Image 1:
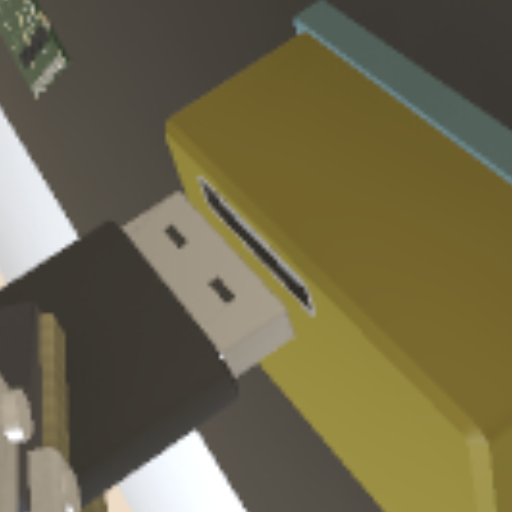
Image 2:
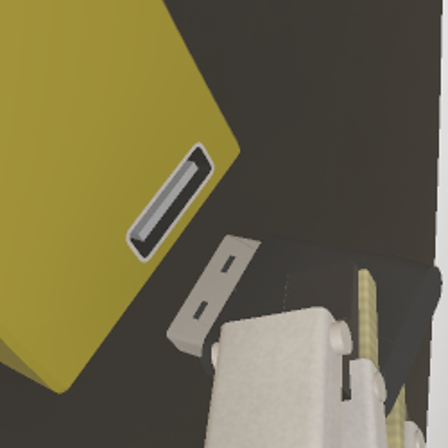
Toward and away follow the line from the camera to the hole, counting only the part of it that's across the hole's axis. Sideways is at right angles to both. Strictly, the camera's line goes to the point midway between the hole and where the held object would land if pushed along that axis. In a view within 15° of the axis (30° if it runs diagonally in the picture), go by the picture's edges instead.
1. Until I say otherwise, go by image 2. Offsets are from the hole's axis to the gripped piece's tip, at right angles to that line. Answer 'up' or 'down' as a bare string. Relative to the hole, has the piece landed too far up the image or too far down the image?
down

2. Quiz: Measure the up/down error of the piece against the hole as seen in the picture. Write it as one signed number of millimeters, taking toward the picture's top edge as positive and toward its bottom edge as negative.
-15.5 mm

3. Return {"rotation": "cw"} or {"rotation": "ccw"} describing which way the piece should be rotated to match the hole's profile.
{"rotation": "cw"}

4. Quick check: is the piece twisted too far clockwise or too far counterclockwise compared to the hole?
counterclockwise

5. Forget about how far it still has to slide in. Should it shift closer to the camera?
Yes
